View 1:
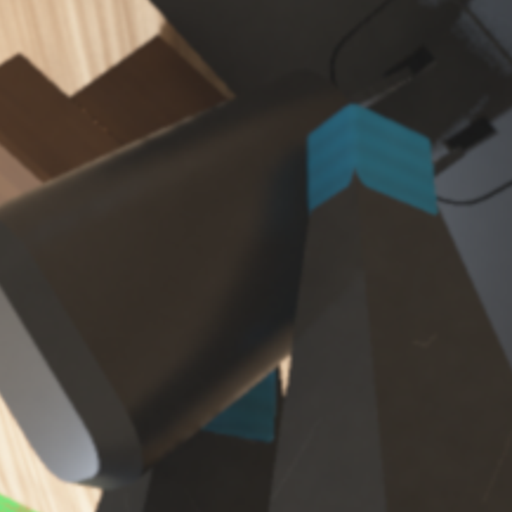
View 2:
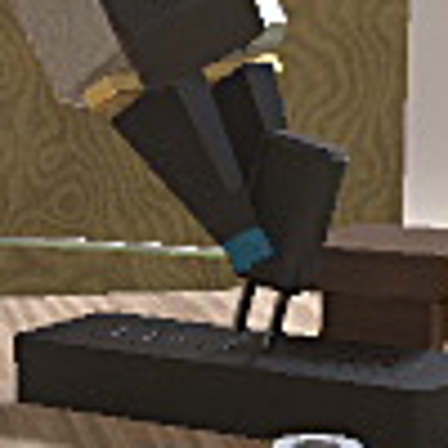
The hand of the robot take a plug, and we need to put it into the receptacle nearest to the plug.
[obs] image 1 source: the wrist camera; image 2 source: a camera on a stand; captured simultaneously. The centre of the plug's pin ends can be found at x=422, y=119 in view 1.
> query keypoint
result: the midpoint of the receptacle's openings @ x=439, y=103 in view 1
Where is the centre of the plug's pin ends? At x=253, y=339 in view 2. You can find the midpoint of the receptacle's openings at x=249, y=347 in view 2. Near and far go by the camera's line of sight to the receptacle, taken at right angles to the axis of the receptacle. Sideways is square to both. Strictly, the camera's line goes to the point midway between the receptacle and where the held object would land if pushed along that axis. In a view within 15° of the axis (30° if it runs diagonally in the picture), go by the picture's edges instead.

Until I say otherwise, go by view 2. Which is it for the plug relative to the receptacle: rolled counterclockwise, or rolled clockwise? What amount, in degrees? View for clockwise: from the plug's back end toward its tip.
0°

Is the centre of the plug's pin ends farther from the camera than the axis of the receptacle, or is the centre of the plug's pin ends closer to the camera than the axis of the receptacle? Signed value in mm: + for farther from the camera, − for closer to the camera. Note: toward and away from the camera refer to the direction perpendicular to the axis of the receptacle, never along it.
2.2

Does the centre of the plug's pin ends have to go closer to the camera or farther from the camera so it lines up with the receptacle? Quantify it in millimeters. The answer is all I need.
Closer, 2.2 mm

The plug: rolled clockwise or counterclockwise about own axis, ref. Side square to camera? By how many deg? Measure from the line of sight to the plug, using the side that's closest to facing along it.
Hard to tell from this view: probably between 42° clockwise and 5° counterclockwise. A closer look or another angle would help.

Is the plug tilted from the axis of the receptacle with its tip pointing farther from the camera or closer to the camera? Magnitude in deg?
Farther, 3°

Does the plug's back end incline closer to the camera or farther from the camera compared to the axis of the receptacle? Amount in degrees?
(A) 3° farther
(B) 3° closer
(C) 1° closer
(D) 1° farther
B
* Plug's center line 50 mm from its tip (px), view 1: x=142, y=293
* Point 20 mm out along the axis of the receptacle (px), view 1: x=387, y=181
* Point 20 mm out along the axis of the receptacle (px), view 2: x=249, y=283
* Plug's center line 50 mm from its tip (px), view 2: x=296, y=184
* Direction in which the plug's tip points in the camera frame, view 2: [-0.25, 0.89, 0.38]
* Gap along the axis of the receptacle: 2.0 mm
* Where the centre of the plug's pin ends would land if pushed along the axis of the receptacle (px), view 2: x=253, y=346
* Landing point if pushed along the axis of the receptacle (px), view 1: x=427, y=112
